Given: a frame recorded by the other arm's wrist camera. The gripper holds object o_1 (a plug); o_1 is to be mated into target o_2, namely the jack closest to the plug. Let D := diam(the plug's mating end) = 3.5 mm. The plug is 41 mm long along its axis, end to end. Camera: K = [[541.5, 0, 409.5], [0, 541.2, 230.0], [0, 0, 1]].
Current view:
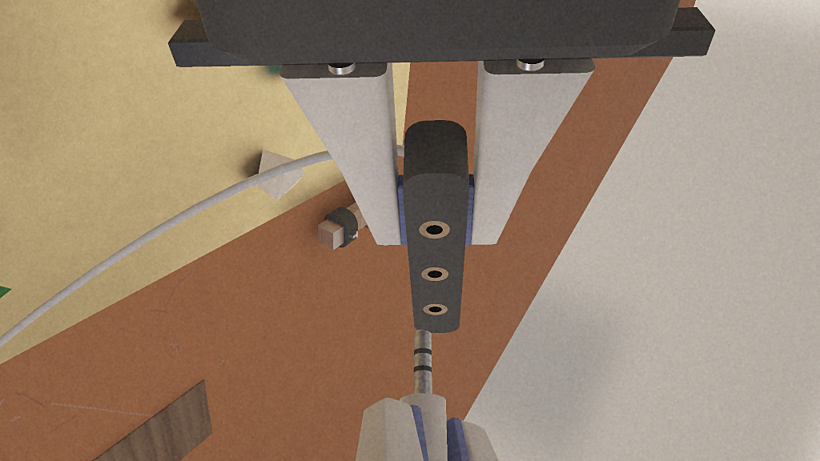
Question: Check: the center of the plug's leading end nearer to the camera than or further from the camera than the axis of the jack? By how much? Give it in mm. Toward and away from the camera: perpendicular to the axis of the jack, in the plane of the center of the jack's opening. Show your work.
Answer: Tip at (422, 331), jack at (434, 229)
Gap along the axis ≈ 29.1 mm
Pushed straight in, it lands at (423, 217)
Its miss has a component of 12.6 px nearer to the camera
Scale that way ≈ 2.46 px/mm
Offset = 12.6 / 2.46 = 5.1 mm
Answer: 5.1 mm nearer

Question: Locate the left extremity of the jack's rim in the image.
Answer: (426, 229)

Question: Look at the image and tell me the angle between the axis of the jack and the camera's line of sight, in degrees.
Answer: 55
